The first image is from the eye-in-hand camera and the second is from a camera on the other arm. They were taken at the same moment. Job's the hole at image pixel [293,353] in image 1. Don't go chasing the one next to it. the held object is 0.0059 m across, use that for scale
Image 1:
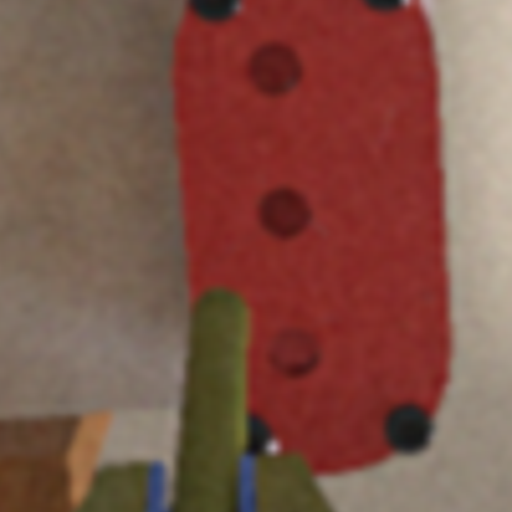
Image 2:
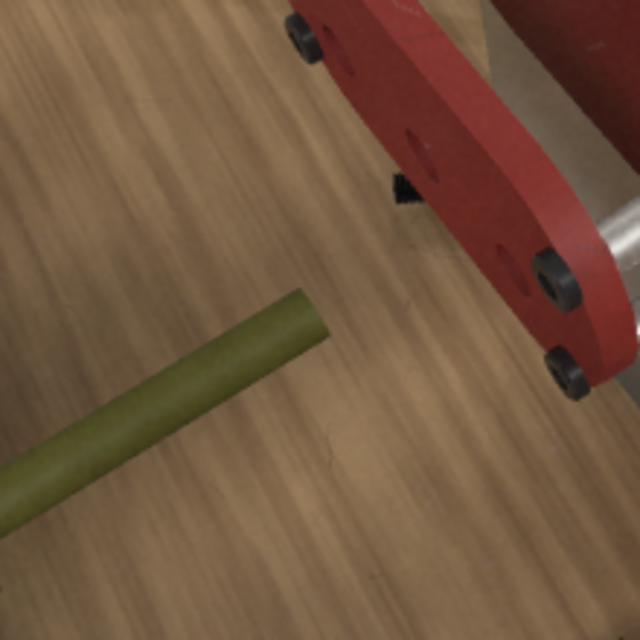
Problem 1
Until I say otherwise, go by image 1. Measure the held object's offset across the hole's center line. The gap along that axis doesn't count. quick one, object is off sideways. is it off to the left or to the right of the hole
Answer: to the left

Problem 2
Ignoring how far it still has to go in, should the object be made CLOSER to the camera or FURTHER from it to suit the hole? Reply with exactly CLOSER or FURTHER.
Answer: FURTHER

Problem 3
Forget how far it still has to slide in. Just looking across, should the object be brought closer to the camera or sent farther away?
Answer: farther away

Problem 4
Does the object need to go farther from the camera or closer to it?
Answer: Farther from the camera, by 10.8 mm.
